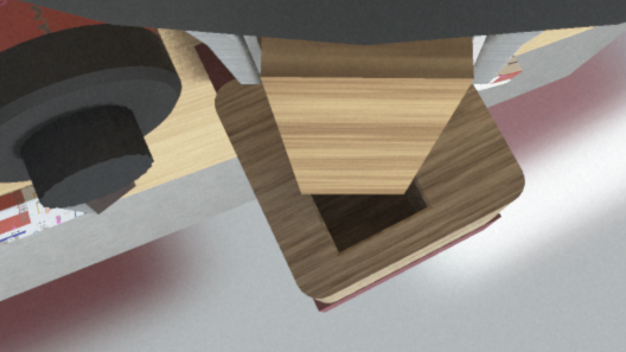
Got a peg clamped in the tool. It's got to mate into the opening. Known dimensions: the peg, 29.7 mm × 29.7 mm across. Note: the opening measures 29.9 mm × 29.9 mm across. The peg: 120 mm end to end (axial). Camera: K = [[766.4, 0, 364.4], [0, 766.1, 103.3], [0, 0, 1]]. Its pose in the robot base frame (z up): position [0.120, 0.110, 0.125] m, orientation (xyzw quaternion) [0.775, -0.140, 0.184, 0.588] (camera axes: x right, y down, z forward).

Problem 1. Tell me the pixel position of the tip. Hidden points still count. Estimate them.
(352, 143)

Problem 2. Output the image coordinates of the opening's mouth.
(361, 185)

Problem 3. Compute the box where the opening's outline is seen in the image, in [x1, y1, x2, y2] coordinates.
[295, 121, 428, 252]

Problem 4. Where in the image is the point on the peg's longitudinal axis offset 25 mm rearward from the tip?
(354, 124)

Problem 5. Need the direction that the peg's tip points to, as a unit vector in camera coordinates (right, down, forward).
[-0.03, 0.25, 0.97]

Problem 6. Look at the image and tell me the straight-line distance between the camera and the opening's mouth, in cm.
23.4 cm

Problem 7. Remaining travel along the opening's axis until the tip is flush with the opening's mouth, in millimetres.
Unclear from nearly end-on: probably 7 to 31 mm. A look from the side would settle it.

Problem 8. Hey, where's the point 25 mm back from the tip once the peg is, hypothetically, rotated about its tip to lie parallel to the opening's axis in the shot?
(351, 122)

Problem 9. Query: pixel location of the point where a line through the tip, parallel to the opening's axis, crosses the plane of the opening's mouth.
(353, 150)

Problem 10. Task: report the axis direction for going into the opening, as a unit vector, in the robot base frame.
[0.00, -1.00, 0.00]

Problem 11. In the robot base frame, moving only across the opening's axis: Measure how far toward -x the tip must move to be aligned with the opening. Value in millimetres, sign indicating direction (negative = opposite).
3

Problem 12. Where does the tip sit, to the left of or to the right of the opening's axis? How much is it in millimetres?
left, 2 mm

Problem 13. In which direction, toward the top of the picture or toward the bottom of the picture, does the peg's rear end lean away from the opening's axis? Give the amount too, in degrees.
down, 1.3 deg

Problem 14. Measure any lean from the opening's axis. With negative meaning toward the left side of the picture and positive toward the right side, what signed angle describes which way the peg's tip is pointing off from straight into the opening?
-1.9°

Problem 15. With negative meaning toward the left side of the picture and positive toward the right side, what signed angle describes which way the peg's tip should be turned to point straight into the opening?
+1.9°

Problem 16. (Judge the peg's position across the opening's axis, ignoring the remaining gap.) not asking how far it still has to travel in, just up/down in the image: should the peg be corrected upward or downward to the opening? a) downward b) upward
a

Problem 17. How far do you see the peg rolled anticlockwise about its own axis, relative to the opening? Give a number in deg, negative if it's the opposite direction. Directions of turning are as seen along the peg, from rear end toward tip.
-26.7

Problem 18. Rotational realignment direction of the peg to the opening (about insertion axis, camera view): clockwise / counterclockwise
counterclockwise

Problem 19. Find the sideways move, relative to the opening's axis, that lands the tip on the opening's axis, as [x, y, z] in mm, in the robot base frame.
[-2.7, 0.0, 10.7]

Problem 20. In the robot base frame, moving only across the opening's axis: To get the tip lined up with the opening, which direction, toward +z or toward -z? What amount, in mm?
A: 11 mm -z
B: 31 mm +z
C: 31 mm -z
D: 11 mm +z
D
